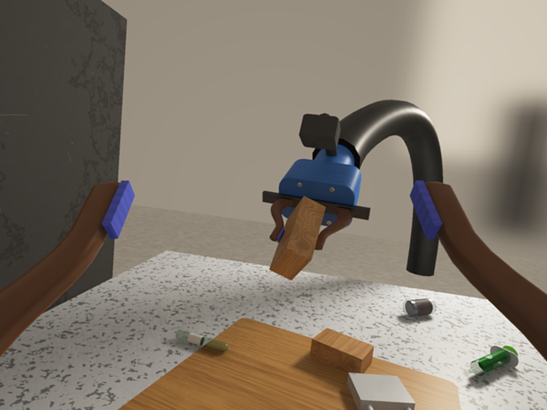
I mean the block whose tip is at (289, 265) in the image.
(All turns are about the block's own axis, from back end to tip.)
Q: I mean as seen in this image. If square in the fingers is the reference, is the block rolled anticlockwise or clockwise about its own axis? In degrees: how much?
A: clockwise, 27.3°

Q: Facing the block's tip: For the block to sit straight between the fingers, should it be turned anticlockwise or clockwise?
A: anticlockwise
